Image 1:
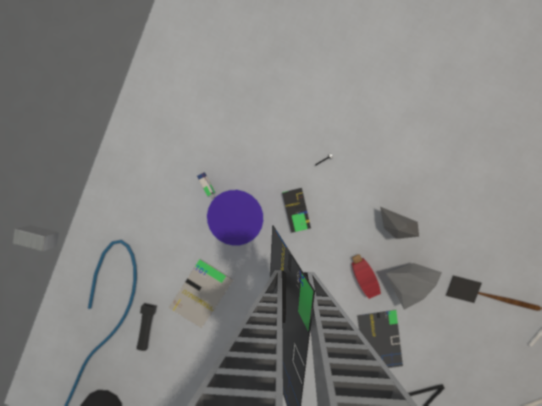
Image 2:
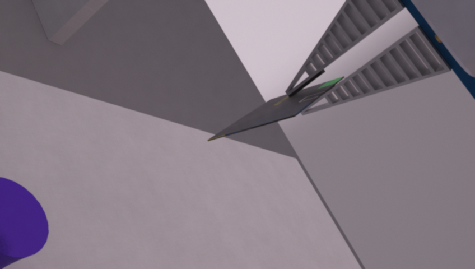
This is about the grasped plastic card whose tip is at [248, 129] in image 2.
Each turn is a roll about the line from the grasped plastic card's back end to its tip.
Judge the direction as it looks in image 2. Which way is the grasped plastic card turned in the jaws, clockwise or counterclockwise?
clockwise
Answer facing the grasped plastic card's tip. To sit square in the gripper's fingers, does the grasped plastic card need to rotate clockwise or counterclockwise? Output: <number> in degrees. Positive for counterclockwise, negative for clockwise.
18
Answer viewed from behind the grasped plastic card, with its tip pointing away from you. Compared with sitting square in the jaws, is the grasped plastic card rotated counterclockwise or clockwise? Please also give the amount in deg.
counterclockwise, 18°
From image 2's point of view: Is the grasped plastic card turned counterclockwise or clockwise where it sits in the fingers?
clockwise
